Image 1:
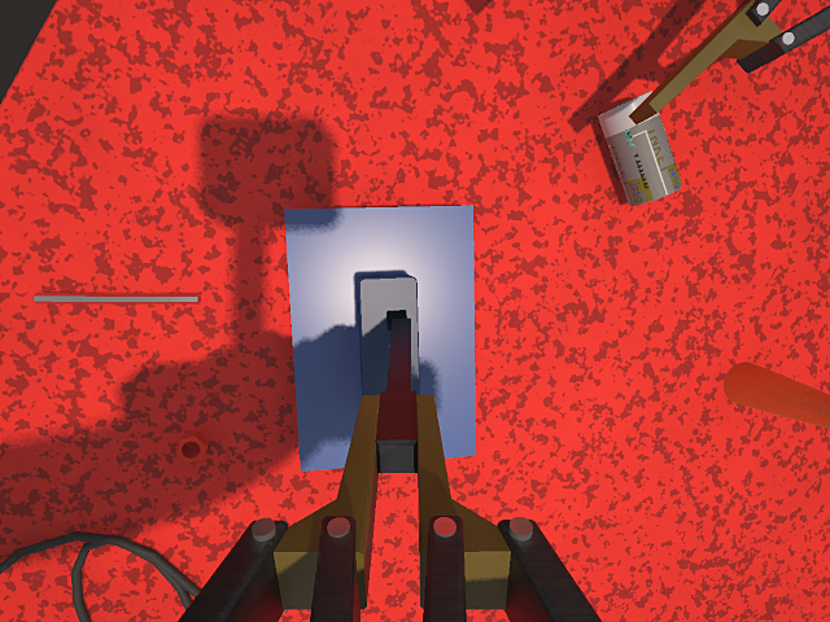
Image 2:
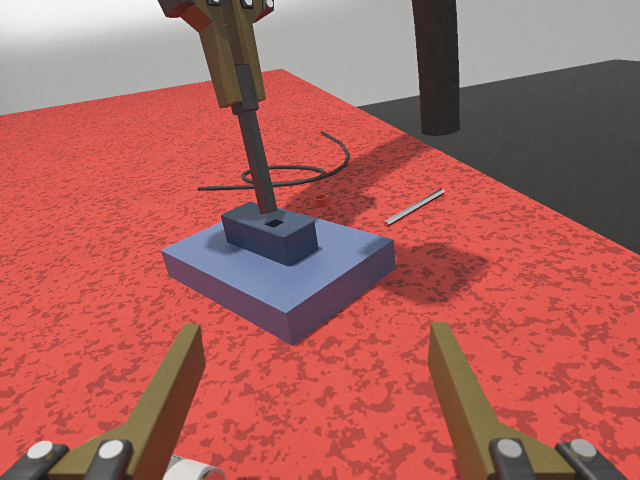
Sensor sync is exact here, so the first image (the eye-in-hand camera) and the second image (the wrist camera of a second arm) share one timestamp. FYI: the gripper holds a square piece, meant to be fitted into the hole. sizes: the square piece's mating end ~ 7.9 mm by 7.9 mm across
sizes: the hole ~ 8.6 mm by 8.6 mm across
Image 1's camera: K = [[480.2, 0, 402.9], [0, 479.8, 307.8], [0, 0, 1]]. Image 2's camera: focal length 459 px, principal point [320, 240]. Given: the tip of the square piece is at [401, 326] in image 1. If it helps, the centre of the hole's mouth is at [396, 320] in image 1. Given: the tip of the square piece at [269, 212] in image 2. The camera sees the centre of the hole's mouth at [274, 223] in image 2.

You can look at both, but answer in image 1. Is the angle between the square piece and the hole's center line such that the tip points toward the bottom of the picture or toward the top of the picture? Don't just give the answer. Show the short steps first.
Tip at [401, 326]
50 mm back along its center line: [399, 390]
If it were straight, that would be at [423, 351]
The difference has a component of 39.5 px toward the bottom of the picture
At about 2.96 px/mm, that's 39.5 / 2.96 = 13.3 mm
Its tail end leans asin(13.3 / 50) = 15° that way, so its tip points toward the top of the picture
So: up
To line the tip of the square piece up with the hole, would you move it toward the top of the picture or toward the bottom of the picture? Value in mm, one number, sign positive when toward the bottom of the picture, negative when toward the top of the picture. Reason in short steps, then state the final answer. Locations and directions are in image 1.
Tip at [401, 326], hole at [396, 320]
Gap along the axis ≈ 7.3 mm
Pushed straight in, it lands at [399, 323]
Its miss has a component of 3.6 px toward the bottom of the picture
Scale that way ≈ 2.23 px/mm
Offset = 3.6 / 2.23 = 1.6 mm
So: -1.6
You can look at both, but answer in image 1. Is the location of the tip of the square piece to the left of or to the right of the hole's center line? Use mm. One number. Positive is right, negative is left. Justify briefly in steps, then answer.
Tip at [401, 326], hole at [396, 320]
Gap along the axis ≈ 7.3 mm
Pushed straight in, it lands at [399, 323]
Its miss has a component of 2.8 px right
Scale that way ≈ 2.24 px/mm
Offset = 2.8 / 2.24 = 1.2 mm
So: 1.2
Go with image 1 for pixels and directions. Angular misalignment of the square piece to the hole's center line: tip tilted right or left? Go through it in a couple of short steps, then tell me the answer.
Tip at [401, 326]
50 mm back along its center line: [399, 390]
If it were straight, that would be at [423, 351]
The difference has a component of 22.3 px left
At about 3.0 px/mm, that's 22.3 / 3.0 = 7.4 mm
Its tail end leans asin(7.4 / 50) = 9° that way, so its tip points right
So: right
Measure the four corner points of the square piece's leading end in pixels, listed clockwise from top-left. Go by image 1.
[392, 318], [411, 318], [411, 334], [392, 334]
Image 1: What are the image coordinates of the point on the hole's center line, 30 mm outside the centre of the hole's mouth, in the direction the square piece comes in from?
[406, 332]
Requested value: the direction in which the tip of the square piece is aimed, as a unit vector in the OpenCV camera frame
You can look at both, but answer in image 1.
[0.01, -0.39, 0.92]
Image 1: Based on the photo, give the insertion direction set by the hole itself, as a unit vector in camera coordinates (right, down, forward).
[-0.14, -0.13, 0.98]
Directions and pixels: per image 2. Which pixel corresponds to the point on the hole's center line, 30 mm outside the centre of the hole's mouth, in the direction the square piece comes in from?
[265, 175]
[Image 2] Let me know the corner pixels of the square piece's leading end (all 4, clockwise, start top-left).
[259, 214], [270, 211], [278, 210], [267, 213]
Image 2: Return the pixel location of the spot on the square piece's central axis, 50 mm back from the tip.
[249, 126]
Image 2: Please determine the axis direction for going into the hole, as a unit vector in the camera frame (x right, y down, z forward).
[0.13, 0.89, 0.45]
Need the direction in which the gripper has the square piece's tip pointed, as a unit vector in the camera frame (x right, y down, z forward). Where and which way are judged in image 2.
[0.20, 0.97, 0.16]
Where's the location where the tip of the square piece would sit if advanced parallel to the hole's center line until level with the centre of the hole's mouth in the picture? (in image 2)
[271, 223]
